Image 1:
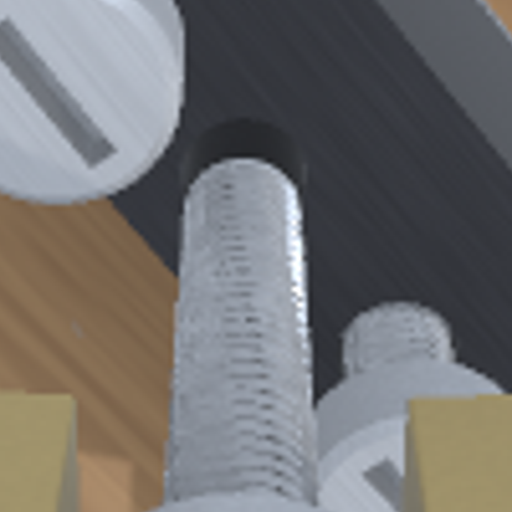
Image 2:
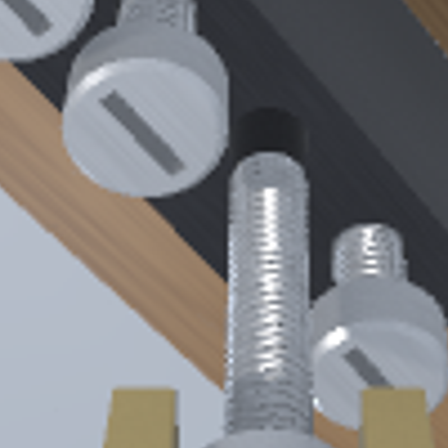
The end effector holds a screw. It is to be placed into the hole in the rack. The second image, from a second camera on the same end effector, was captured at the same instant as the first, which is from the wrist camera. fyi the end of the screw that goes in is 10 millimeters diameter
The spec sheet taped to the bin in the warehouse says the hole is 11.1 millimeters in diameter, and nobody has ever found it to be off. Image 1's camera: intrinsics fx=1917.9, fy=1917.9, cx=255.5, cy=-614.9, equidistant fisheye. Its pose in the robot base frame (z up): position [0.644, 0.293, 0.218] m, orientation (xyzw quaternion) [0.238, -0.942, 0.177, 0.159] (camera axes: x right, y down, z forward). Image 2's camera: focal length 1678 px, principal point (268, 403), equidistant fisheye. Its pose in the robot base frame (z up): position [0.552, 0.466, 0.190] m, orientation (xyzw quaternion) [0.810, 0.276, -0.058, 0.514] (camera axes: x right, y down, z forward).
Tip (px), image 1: (242, 208)
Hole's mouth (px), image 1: (244, 175)
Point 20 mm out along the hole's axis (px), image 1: (243, 279)
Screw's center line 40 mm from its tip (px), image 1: (241, 467)
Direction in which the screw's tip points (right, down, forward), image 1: [0.00, -0.02, 1.00]
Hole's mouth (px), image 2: (267, 142)
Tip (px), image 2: (268, 181)
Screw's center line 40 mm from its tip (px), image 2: (268, 387)
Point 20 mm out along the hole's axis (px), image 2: (267, 231)
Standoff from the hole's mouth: 8.2 mm
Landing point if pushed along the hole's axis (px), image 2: (268, 146)
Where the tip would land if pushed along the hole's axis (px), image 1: (243, 168)
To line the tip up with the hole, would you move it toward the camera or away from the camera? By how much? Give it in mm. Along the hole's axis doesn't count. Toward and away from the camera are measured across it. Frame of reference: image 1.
Away, 0.7 mm
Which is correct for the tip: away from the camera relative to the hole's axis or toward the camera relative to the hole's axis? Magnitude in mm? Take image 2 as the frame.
Away, 0.7 mm
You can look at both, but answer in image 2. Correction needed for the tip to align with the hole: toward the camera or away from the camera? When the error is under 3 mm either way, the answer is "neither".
neither
